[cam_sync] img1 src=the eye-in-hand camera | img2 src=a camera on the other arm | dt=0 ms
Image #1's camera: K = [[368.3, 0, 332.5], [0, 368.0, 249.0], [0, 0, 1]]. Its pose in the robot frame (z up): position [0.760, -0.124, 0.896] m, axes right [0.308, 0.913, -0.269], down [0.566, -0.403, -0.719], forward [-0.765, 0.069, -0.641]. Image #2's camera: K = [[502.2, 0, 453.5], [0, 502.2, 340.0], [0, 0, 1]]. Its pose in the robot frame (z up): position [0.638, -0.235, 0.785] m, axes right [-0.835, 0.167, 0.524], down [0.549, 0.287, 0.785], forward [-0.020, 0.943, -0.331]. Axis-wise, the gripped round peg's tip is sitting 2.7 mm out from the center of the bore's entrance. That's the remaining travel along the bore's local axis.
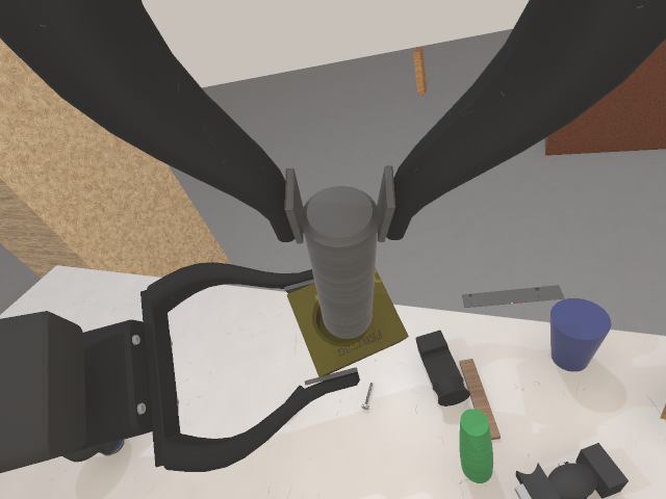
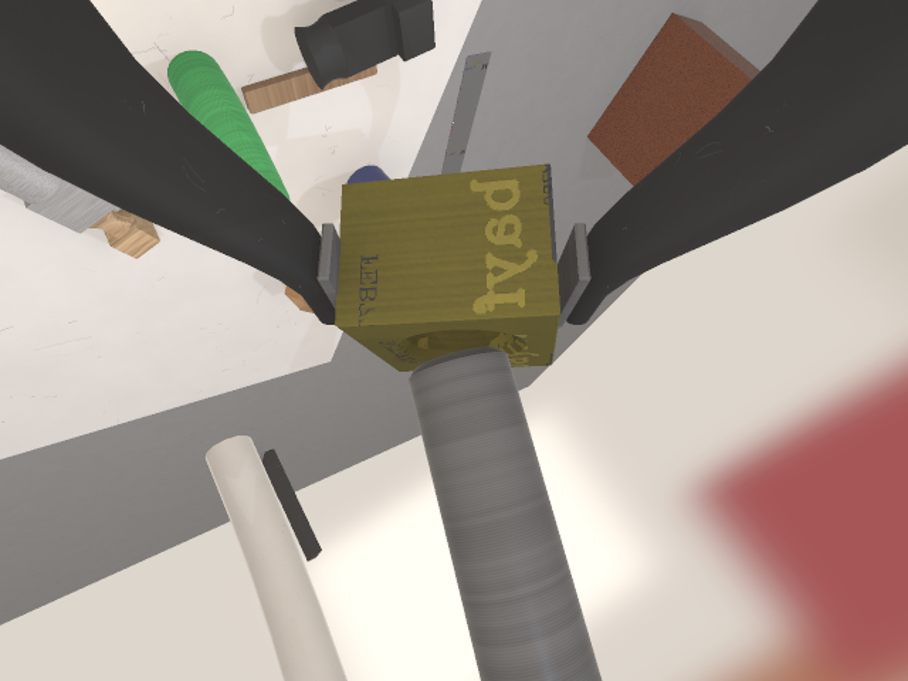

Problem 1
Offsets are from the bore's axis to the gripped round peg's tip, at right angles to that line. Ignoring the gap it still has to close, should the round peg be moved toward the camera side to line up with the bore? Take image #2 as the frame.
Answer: Yes
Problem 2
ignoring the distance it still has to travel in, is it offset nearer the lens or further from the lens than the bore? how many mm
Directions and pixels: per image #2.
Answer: further from the lens, 2.7 mm
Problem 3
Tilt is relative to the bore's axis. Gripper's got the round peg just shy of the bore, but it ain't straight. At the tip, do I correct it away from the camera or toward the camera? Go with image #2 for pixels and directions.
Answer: Away
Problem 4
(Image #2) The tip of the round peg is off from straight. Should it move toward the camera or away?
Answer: away
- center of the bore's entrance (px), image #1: (341, 316)
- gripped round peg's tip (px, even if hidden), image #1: (347, 316)
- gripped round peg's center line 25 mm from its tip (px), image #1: (345, 295)
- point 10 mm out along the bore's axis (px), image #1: (341, 313)
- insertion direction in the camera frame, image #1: [0.03, 0.33, 0.94]
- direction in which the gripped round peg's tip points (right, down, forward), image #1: [0.06, 0.54, 0.84]
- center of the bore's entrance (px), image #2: (462, 347)
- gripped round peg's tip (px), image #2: (456, 360)
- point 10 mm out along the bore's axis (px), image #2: (462, 388)
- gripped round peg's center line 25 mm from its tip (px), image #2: (483, 462)
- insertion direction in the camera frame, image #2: [-0.01, -0.97, 0.25]
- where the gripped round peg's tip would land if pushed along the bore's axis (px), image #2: (455, 349)
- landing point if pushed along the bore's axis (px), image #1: (347, 317)
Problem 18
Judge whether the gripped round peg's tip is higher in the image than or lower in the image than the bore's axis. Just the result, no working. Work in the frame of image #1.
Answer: lower
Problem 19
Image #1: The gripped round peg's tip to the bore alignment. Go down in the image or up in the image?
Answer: up
